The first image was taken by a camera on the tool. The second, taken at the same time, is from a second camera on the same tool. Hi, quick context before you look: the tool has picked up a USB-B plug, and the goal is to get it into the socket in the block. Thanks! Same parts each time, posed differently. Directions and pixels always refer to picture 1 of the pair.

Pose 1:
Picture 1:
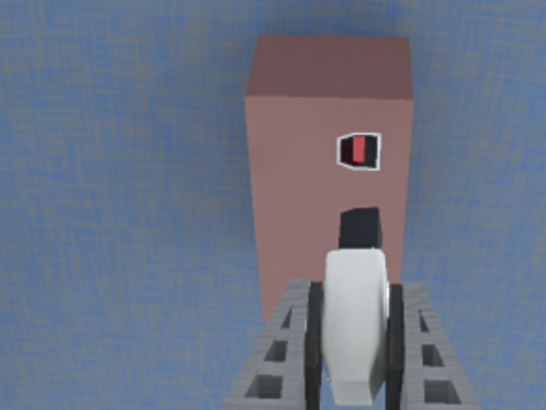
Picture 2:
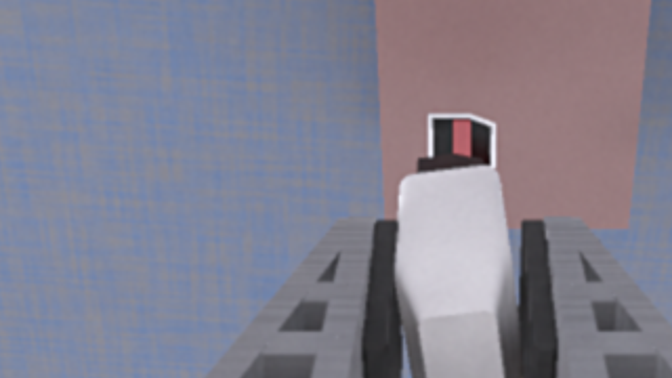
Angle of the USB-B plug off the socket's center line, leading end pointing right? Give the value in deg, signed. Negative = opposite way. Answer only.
1
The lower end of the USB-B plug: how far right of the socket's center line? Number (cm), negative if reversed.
0.09
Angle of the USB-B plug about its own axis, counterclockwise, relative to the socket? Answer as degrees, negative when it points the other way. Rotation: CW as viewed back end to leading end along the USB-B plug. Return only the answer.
7
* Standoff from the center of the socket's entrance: 1.64 cm

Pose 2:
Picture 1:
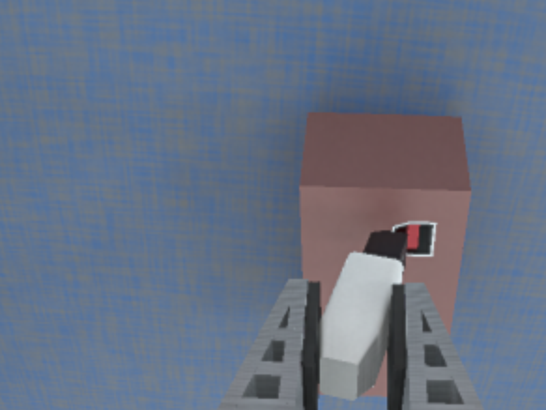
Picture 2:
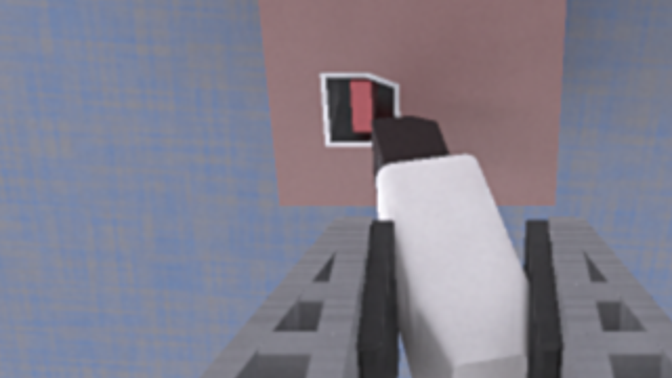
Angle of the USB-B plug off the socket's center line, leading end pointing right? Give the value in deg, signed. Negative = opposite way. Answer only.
13
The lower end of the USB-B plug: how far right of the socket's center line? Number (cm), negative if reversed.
-0.48
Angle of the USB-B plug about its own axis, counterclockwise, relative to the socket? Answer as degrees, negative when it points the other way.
0
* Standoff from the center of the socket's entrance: 0.44 cm

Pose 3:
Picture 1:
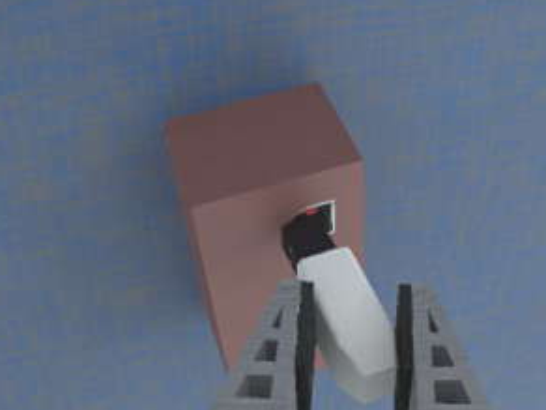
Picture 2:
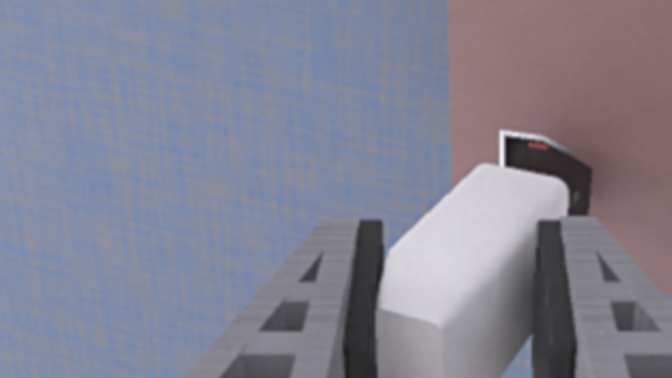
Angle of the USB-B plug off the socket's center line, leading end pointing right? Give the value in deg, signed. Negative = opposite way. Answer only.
-2
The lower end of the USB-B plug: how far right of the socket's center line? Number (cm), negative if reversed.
-0.33
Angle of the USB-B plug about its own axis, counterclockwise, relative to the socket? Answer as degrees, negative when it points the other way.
-2
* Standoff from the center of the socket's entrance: 0.14 cm

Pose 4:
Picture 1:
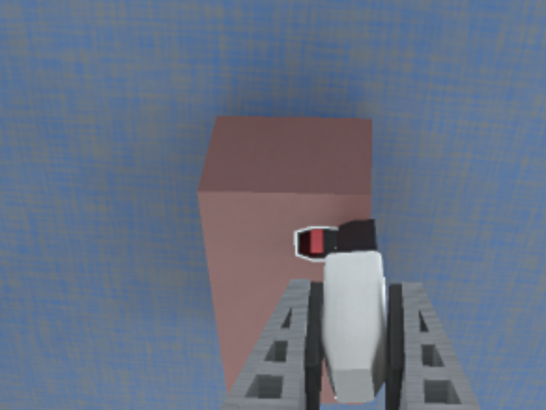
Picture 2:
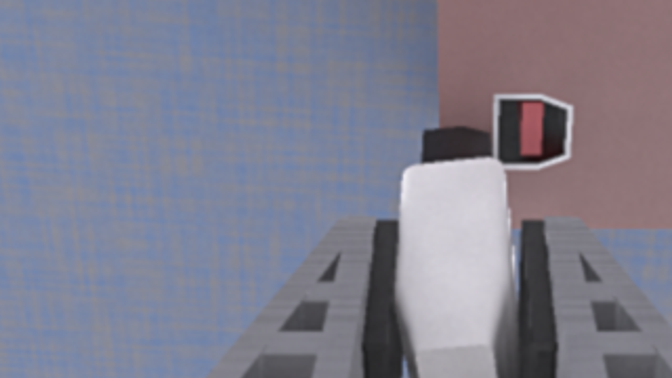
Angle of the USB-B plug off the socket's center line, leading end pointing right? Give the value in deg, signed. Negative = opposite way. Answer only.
0
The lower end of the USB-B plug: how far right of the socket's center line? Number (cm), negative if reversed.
0.79
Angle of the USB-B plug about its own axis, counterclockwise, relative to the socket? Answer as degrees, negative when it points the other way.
7
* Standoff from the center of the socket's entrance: 0.02 cm

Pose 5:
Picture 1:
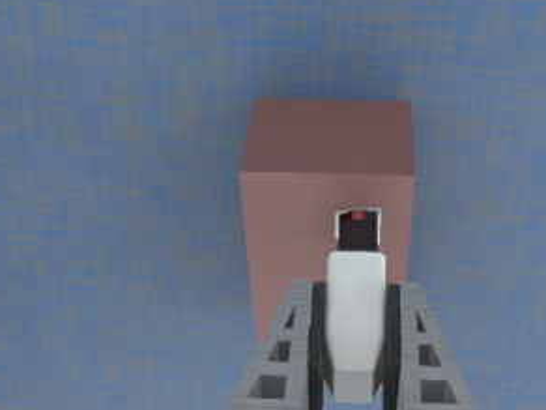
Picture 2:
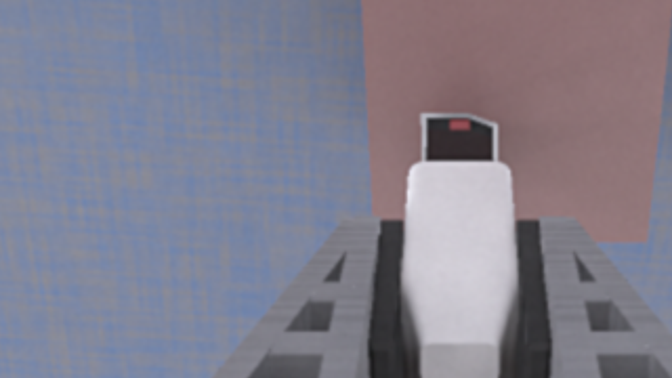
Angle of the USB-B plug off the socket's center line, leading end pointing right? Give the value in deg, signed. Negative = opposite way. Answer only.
0
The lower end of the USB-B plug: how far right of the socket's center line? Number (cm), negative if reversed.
0.00
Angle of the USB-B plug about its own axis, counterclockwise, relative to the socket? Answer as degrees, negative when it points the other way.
0
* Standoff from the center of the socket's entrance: 0.22 cm

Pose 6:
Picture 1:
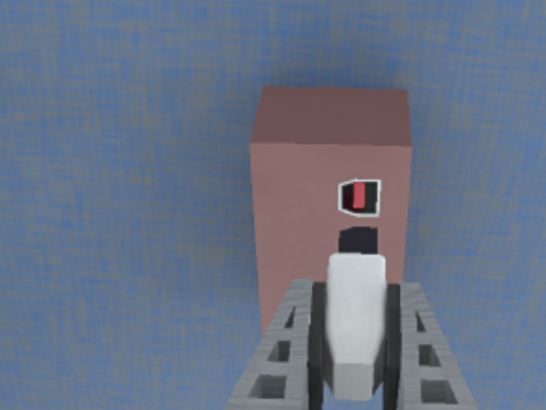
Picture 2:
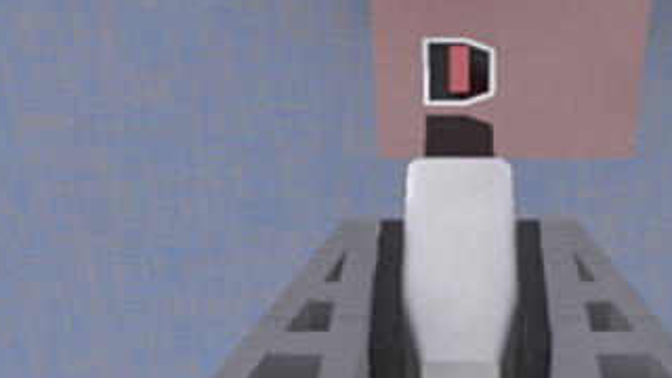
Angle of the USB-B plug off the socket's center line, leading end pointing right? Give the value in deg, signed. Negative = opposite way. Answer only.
0
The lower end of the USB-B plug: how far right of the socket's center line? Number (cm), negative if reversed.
0.00
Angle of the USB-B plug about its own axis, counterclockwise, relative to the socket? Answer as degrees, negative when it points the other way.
0
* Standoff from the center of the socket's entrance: 1.53 cm
